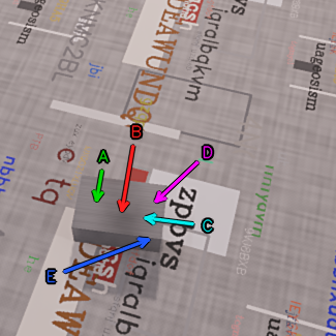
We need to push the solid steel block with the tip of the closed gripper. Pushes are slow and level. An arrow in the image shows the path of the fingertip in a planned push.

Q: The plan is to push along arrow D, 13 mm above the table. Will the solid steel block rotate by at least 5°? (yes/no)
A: yes
